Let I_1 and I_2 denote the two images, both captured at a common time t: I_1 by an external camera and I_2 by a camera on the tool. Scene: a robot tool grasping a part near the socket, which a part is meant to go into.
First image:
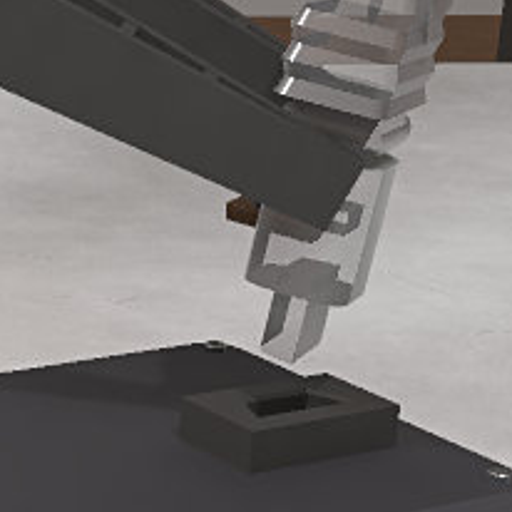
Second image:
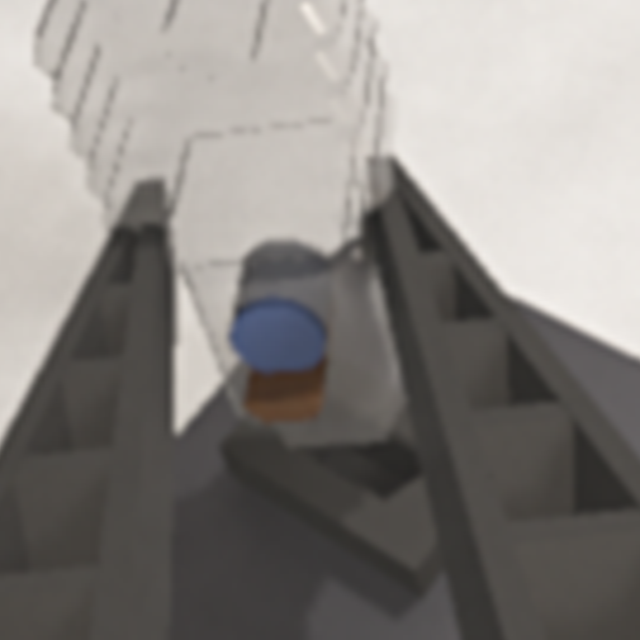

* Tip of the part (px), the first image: [287, 349]
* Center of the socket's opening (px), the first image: [291, 400]
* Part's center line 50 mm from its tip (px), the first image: [358, 72]
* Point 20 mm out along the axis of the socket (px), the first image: [301, 292]
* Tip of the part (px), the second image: [337, 424]
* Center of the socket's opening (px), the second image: [358, 447]
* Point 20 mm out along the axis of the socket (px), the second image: [334, 364]
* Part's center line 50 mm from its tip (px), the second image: [241, 132]
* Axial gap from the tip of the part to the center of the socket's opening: 9.0 mm
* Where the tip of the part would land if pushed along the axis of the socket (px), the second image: [348, 459]
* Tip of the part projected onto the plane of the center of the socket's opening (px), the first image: [283, 397]
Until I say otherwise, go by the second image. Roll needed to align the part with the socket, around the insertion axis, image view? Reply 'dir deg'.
cw 34
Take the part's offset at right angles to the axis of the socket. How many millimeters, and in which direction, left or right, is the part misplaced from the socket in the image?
1.7 mm, left
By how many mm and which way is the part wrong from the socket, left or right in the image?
1.7 mm left
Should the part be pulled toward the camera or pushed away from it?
pushed
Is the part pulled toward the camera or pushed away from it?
pulled
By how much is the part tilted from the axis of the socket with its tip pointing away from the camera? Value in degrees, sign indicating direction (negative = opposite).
-9
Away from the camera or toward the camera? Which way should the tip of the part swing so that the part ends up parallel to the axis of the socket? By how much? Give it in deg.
Away, 9°
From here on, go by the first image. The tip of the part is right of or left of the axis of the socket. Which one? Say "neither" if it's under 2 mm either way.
neither
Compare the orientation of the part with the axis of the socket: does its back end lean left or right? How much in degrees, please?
Right, 9°
